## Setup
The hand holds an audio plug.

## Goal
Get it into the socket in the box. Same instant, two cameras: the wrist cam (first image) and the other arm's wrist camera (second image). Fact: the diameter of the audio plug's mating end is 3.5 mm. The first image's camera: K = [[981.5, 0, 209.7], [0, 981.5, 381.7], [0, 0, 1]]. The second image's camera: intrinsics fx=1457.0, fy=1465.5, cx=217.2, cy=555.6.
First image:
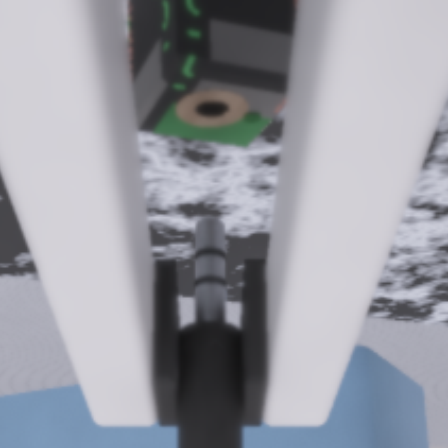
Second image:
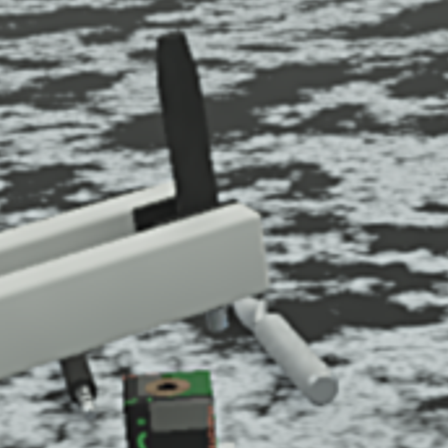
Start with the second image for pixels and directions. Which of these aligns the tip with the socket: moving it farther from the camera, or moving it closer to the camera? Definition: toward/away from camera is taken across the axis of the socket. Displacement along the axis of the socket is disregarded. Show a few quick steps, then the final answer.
The second image: tip at [218, 328], socket at [167, 387]
The first image: tip at [210, 222], socket at [212, 108]
Let g be the gap along the axis, d the offset away from the second image's camera, and s the offset to the right in the second image
s ≈ 9.6 mm
In the second image it looks 9.5 mm out along the axis: 0.93 g + 0.37 d - 0.01 s = 9.5
In the first image it looks -0.7 mm across the axis (right is positive): 0.92 d - 0.4 s = -0.7
Solving: g = 9.0 mm, d = 3.4 mm
Answer: closer
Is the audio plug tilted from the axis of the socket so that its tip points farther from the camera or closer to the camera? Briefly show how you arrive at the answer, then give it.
If it were straight, the audio plug would be seen about 70° from end-on
It's seen about 66° from end-on
Its rear end leans 70 - 66 = 4° closer to the camera, so its tip points farther from the camera
Answer: farther
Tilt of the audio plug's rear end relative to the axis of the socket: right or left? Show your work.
Tip at [218, 328]
50 mm back along its center line: [171, 37]
If it were straight, that would be at [200, 28]
The difference has a component of 29.6 px left
At about 6.3 px/mm, that's 29.6 / 6.3 = 4.7 mm
Its rear end leans asin(4.7 / 50) = 5° that way, so its tip points right
Answer: left
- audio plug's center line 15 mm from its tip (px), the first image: [210, 341]
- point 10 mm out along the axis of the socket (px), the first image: [215, 194]
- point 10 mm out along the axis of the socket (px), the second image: [163, 333]
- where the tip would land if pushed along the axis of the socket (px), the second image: [221, 376]
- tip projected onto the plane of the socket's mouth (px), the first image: [207, 151]
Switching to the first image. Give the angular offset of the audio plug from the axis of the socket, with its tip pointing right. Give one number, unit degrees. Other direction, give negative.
2
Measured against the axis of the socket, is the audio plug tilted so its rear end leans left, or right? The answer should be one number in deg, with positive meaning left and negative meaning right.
2
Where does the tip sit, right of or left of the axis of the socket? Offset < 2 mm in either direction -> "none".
none
